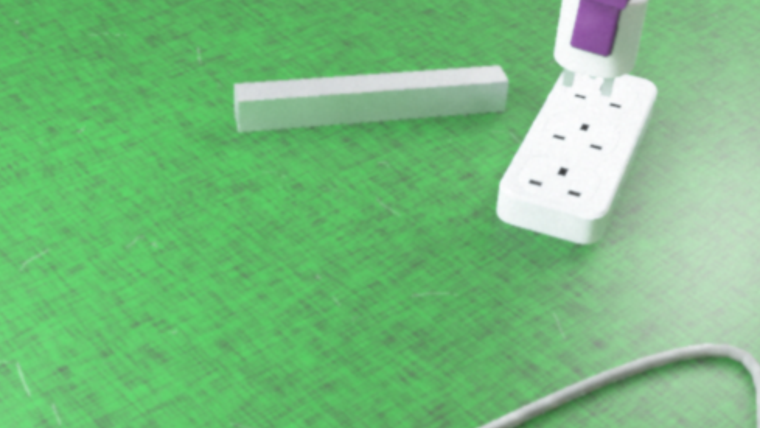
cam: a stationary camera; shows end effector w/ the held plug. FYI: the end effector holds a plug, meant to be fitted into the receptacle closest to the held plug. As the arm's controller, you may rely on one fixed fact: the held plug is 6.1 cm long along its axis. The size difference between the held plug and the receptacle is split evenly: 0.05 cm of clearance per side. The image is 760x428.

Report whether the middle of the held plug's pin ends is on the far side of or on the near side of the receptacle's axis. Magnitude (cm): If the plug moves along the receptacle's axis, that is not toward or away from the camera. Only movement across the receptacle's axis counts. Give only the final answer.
Near side, 0.01 cm
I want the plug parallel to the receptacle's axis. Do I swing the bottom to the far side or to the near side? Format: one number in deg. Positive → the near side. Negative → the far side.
0
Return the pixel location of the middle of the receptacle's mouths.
[581, 133]
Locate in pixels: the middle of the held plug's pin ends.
[590, 82]
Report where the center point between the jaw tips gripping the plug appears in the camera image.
[599, 35]
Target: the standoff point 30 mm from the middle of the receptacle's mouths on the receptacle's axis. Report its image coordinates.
[589, 89]
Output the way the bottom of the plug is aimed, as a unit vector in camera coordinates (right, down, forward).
[-0.09, 0.79, 0.60]
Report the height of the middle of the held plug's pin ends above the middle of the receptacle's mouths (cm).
3.44 cm
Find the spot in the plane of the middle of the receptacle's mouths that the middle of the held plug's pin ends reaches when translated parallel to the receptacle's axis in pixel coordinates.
[581, 133]
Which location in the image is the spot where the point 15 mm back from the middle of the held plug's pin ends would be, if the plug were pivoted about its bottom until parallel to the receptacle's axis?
[594, 59]
